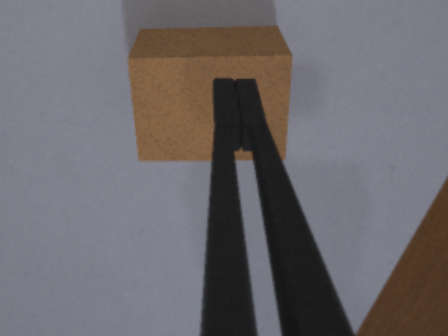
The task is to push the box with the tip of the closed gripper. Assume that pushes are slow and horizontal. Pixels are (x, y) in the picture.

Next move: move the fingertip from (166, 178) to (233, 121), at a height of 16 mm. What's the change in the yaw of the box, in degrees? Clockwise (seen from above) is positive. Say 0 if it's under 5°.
-17
